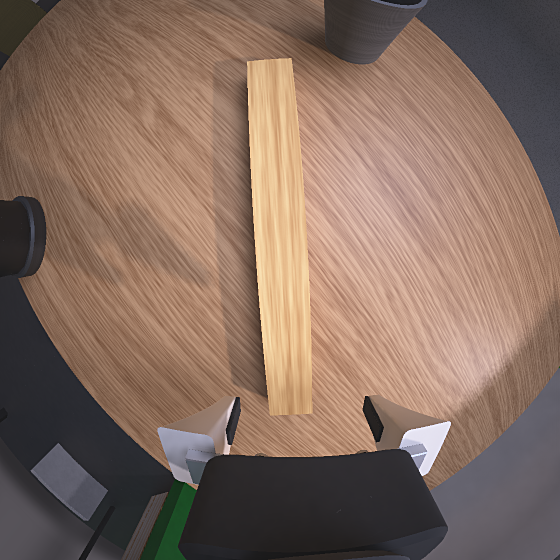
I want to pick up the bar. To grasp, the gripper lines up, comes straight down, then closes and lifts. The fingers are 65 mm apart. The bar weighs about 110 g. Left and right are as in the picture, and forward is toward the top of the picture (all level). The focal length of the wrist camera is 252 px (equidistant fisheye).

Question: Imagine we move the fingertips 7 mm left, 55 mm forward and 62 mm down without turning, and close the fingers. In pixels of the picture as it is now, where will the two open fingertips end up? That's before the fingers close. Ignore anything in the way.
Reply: (242, 280) and (336, 281)

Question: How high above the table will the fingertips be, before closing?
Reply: 7 mm

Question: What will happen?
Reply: It's held firmly, and lifts cleanly.
